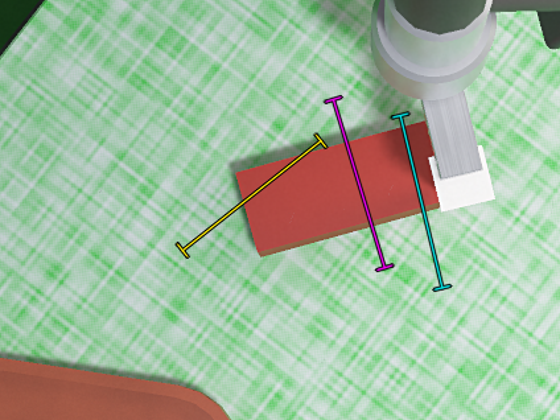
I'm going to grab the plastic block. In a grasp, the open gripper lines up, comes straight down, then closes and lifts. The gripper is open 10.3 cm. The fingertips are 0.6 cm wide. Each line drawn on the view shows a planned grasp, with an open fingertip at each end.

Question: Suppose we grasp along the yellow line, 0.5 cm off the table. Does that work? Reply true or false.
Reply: false
